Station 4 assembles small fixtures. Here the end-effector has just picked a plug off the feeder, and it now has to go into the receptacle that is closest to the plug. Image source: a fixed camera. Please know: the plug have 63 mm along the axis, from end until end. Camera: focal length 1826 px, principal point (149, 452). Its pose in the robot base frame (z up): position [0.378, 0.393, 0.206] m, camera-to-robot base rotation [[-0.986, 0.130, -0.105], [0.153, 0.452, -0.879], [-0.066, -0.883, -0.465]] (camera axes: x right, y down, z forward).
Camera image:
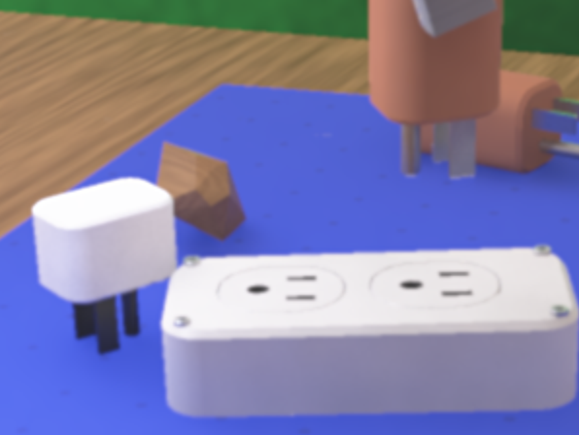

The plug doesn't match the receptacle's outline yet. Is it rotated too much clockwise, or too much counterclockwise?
It's rotated too much counterclockwise.

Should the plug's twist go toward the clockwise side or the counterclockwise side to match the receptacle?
clockwise

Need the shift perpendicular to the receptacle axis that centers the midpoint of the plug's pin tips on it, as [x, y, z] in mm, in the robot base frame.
[0.8, 4.5, 0.0]

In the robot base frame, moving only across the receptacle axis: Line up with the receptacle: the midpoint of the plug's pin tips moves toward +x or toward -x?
+x

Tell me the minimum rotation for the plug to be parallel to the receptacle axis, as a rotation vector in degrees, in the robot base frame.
[0, 0, 0]

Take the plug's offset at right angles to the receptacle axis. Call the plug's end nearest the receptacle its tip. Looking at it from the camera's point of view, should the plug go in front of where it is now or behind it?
front

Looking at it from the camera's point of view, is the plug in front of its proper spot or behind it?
behind

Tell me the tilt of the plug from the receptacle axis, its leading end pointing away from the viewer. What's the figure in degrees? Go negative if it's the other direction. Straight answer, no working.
0

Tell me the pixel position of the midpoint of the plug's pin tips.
(433, 170)

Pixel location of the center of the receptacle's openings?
(434, 284)

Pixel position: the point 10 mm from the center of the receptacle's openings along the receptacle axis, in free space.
(435, 247)

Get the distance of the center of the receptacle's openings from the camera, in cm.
47.1 cm

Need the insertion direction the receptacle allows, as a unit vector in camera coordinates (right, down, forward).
[0.07, 0.88, 0.47]

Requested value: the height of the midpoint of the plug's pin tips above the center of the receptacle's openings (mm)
28.6 mm

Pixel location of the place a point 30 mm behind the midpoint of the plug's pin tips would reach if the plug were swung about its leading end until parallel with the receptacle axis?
(434, 52)

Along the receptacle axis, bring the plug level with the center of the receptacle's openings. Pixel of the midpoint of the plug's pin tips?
(433, 277)
